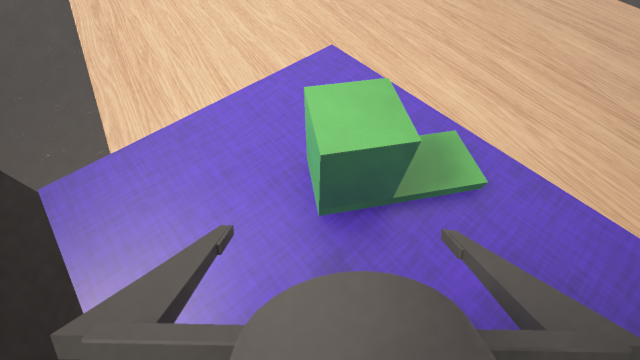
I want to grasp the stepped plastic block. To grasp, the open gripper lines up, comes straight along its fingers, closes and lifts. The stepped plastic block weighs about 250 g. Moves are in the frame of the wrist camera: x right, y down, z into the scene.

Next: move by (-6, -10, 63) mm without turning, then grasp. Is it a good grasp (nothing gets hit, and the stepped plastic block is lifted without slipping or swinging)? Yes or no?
No

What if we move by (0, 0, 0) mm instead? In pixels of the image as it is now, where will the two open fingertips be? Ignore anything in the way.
(234, 228) and (440, 232)

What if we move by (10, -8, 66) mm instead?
(275, 202) and (414, 205)

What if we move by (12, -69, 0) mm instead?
(257, 93) and (463, 98)

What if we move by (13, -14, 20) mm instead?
(268, 199) and (448, 203)

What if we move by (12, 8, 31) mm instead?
(269, 234) and (438, 237)

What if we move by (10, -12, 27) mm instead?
(265, 201) and (438, 205)

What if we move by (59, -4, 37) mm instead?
(343, 213) and (505, 216)
